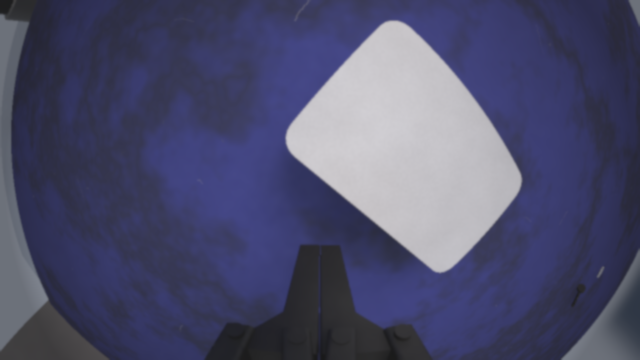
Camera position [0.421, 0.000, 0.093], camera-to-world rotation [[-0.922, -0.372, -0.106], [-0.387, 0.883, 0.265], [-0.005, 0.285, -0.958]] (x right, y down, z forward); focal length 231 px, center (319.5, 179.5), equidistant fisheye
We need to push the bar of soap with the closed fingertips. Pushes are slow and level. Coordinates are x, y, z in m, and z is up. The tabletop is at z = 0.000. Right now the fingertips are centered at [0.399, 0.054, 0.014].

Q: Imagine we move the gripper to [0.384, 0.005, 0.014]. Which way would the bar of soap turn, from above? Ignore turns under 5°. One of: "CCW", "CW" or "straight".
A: straight
